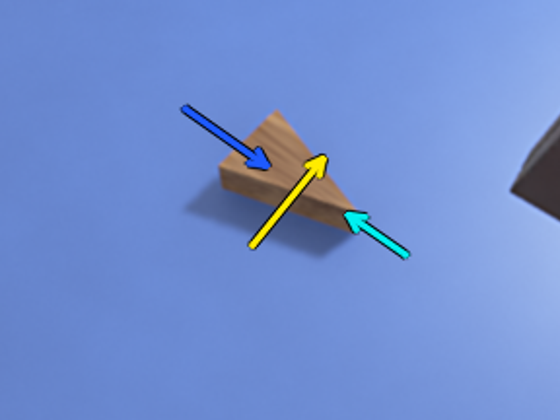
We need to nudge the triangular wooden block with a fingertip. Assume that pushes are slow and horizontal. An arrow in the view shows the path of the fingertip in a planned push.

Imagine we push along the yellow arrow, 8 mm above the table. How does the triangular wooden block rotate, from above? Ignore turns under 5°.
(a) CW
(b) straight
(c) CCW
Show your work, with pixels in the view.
The push goes from (252, 245) to (323, 158).
In the view, it goes mostly up.
The center of mass is at (283, 172).
The push's line passes right of the center of mass.
Pushing up, right of the center of mass, turns it counterclockwise.
Answer: c
